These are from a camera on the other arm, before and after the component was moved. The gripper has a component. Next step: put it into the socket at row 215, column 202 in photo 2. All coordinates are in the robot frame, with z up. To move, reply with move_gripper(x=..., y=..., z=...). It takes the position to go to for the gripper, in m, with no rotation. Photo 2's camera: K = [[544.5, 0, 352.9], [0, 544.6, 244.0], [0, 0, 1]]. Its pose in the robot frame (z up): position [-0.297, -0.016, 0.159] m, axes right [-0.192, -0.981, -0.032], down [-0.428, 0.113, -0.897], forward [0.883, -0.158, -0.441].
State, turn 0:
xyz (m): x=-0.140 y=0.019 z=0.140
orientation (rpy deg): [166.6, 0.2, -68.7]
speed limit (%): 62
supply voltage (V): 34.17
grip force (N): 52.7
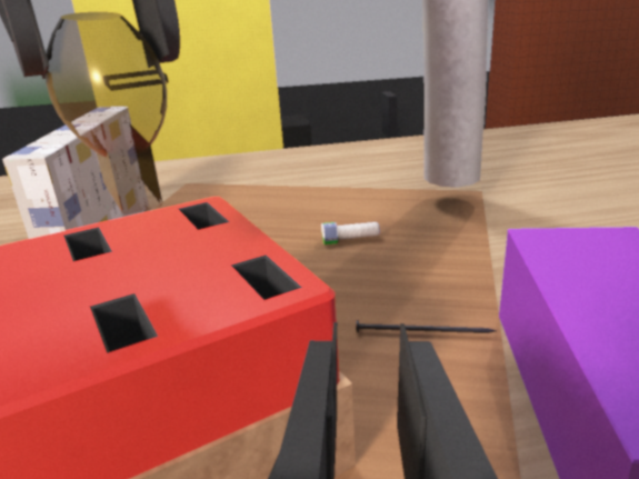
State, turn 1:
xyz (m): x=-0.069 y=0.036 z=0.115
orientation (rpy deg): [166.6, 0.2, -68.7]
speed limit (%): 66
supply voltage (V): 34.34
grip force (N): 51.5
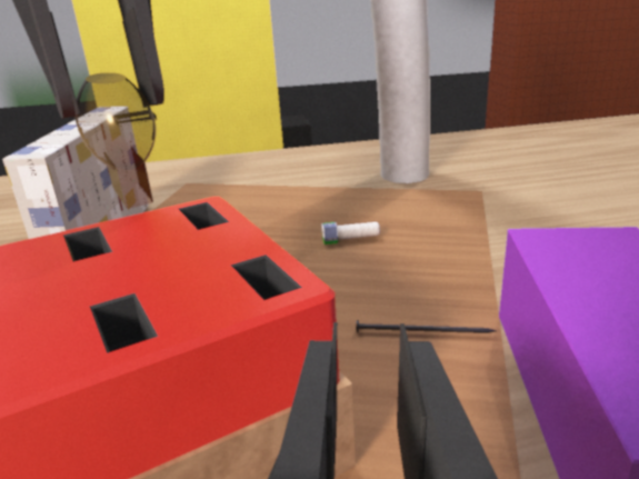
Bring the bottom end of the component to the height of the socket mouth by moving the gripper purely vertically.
move_gripper(x=-0.069, y=0.036, z=0.110)
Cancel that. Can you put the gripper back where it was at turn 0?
move_gripper(x=-0.140, y=0.019, z=0.140)
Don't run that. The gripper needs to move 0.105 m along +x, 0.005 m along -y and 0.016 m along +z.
move_gripper(x=0.036, y=0.031, z=0.131)
